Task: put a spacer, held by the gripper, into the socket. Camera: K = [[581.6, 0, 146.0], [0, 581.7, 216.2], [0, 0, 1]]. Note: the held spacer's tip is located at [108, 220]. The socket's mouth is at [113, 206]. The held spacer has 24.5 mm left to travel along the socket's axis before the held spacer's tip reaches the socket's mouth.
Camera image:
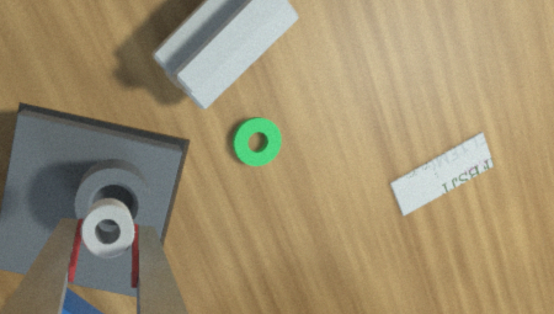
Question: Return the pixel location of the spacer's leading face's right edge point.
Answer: [131, 220]
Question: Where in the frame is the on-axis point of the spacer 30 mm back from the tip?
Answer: [107, 231]
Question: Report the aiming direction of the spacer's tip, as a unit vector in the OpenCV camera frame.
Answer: [-0.06, -0.09, 0.99]
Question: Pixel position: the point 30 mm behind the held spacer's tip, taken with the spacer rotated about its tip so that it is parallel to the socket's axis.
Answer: [105, 248]
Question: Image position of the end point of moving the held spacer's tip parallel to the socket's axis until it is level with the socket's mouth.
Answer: [110, 203]
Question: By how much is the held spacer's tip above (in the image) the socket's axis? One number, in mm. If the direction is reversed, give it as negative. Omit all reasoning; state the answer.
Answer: +1.1
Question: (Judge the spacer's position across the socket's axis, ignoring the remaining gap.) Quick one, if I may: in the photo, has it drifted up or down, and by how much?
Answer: Up, 1.1 mm
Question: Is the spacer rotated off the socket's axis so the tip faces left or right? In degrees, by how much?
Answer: Left, 1°
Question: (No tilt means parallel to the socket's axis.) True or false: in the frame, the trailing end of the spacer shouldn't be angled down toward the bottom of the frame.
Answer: False
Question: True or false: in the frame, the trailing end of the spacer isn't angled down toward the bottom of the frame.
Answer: True
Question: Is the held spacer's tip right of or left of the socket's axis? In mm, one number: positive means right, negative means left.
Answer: -1.2
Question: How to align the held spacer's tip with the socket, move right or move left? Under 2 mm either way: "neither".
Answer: neither
